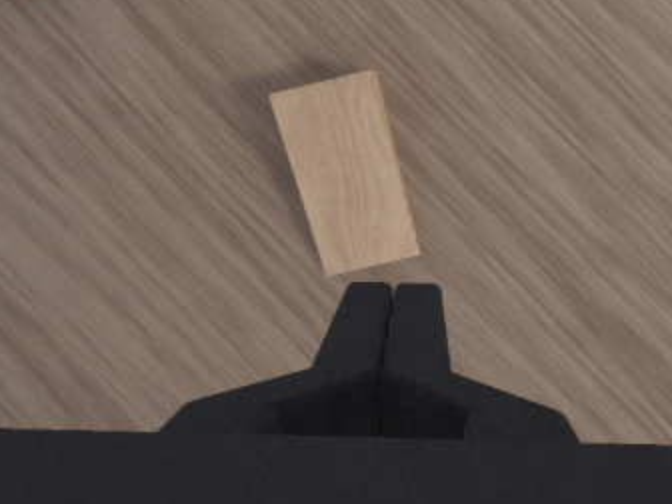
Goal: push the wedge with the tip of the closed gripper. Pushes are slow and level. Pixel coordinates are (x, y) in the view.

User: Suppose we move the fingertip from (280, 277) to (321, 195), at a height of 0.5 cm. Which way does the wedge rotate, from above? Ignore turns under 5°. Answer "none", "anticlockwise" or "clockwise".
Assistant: anticlockwise
